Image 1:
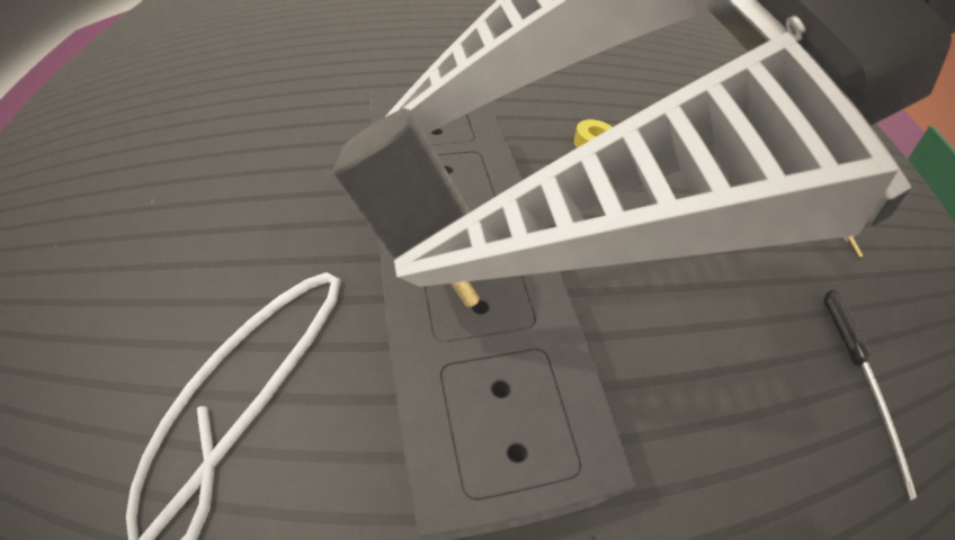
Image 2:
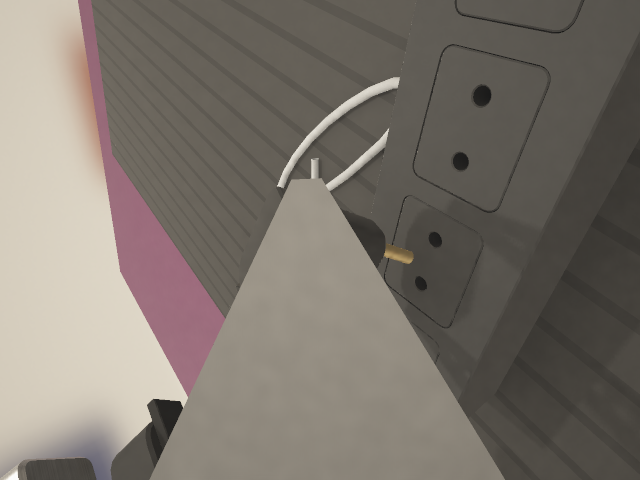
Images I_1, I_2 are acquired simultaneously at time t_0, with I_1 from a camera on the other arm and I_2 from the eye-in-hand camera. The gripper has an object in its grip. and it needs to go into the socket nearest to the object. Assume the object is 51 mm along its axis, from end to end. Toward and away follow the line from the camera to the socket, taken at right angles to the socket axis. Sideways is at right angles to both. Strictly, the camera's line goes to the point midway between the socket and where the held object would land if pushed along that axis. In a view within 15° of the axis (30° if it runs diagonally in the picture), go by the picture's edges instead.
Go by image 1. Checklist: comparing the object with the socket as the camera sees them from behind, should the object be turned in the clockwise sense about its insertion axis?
Yes
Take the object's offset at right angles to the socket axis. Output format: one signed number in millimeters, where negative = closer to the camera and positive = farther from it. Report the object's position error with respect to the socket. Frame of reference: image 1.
-7.4
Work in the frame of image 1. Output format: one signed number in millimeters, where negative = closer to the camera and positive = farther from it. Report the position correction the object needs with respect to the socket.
7.4
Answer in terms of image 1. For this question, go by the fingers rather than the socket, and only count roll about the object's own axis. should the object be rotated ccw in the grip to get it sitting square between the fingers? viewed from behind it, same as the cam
no
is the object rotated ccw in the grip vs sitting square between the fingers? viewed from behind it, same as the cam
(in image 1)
yes
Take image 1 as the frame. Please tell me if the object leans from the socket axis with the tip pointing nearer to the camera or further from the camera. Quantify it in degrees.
nearer, 15.9 degrees
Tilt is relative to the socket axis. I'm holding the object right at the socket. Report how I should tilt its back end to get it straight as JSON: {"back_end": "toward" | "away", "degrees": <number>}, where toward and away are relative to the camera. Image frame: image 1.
{"back_end": "toward", "degrees": 15.9}
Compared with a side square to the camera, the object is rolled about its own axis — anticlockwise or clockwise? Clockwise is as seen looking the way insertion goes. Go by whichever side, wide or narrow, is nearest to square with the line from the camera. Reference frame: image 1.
clockwise
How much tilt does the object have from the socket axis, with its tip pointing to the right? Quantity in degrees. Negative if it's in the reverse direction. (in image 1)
30.0
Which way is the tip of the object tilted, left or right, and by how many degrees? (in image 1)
Right, 30.0 degrees
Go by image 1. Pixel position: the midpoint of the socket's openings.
(474, 281)
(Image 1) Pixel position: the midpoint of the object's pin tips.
(467, 283)
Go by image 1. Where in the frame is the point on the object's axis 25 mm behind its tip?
(424, 217)
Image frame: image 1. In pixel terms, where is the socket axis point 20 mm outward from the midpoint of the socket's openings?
(477, 241)
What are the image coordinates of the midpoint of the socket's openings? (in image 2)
(426, 262)
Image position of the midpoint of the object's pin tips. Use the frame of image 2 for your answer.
(396, 280)
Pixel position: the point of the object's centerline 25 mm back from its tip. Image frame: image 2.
(335, 262)
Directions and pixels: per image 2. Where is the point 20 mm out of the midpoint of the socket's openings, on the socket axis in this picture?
(387, 282)
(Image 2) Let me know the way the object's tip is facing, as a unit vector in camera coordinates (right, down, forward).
[0.87, 0.27, 0.41]
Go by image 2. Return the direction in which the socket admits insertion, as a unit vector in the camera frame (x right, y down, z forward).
[0.77, -0.28, 0.57]
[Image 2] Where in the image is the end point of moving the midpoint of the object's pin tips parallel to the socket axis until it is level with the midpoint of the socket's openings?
(414, 272)
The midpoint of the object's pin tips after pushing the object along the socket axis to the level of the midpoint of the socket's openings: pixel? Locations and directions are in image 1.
(467, 300)
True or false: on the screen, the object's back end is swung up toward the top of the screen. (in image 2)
True
